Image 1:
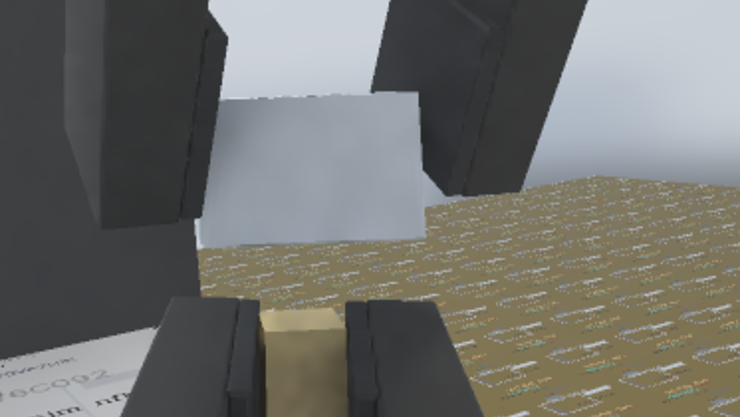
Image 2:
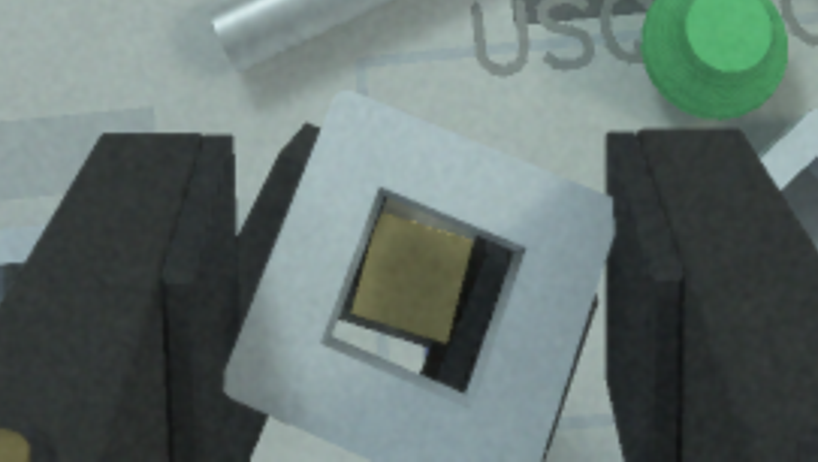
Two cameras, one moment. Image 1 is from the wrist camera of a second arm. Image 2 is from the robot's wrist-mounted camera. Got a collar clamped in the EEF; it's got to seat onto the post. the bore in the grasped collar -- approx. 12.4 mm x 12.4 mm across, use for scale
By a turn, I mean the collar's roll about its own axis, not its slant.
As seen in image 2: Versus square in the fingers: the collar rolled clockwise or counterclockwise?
clockwise

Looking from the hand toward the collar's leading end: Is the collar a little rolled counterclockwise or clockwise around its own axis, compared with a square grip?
clockwise
